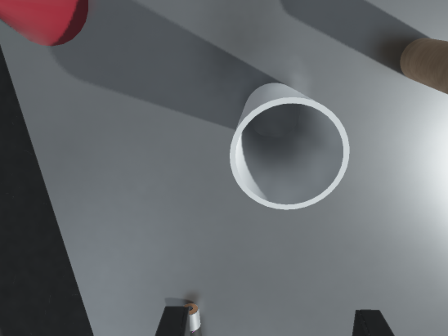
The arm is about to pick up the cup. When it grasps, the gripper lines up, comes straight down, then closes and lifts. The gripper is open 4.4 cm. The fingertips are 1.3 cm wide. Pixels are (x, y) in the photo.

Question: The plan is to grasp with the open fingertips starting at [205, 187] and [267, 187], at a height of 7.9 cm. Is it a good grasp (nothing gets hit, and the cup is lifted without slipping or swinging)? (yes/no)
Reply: no
